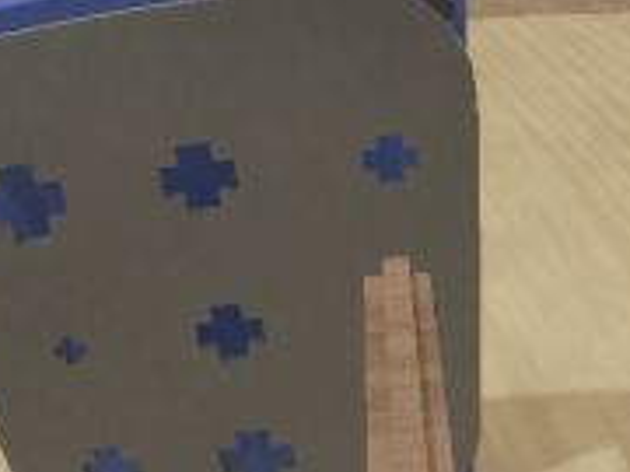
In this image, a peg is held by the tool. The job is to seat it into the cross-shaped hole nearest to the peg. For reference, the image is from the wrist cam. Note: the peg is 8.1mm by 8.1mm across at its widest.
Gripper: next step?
It's lined up and straight, so slide it straight in.
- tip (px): [397, 285]
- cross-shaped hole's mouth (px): [390, 160]
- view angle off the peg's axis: 31 degrees
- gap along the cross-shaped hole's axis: 40.0 mm
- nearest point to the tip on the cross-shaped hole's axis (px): [399, 286]
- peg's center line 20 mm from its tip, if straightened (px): [404, 380]
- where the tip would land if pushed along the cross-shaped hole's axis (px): [389, 160]
